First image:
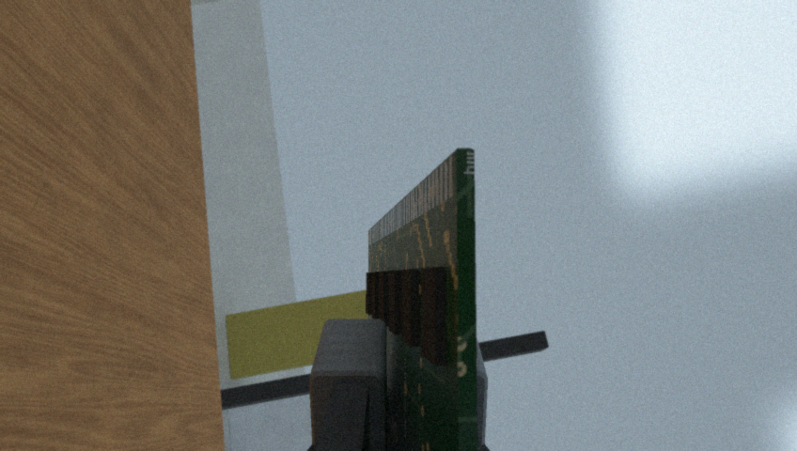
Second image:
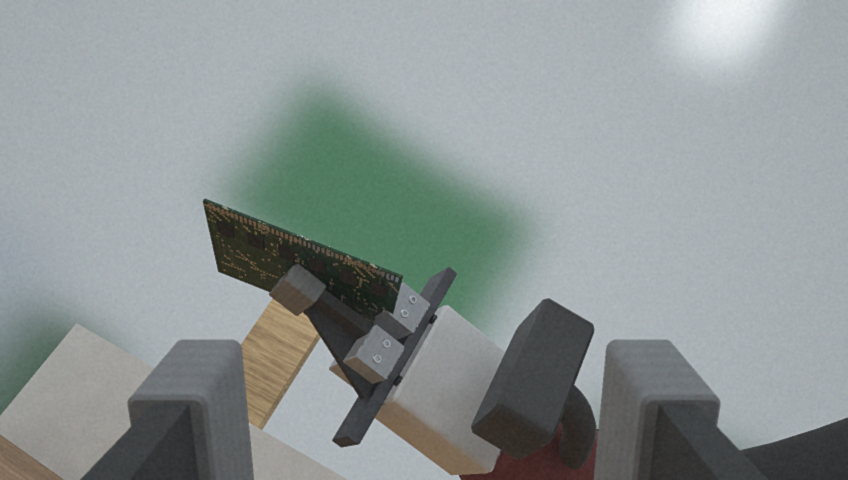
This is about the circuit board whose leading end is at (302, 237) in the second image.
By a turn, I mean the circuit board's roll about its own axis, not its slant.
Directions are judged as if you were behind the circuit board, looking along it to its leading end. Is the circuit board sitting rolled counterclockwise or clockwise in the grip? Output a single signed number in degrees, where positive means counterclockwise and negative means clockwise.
-7.8
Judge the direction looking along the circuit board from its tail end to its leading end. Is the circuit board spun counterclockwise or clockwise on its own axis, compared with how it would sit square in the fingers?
Clockwise
